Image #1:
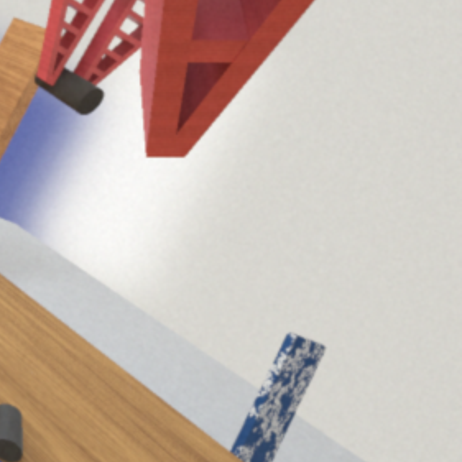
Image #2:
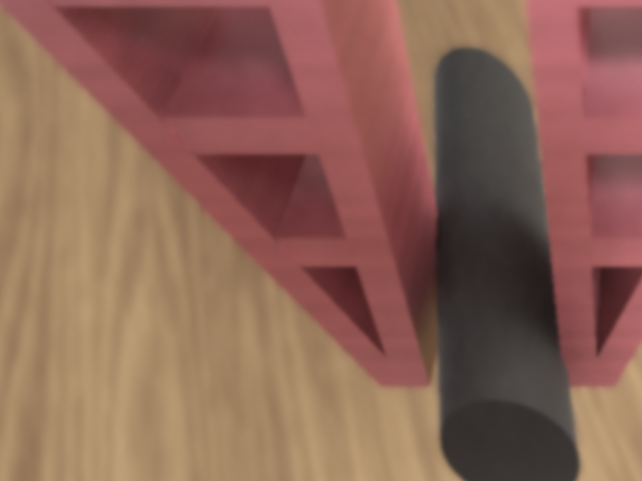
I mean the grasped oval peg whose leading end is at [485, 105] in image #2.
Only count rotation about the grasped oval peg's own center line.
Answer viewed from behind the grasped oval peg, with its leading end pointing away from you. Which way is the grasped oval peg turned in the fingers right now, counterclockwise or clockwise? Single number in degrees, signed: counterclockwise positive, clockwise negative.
19
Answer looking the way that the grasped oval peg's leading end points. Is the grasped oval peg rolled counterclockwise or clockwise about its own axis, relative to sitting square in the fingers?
counterclockwise
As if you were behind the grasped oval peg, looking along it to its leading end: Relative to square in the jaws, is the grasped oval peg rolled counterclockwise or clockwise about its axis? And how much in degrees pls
counterclockwise, 19°
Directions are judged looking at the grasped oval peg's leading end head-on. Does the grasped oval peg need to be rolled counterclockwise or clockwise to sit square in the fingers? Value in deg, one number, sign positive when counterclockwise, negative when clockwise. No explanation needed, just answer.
19
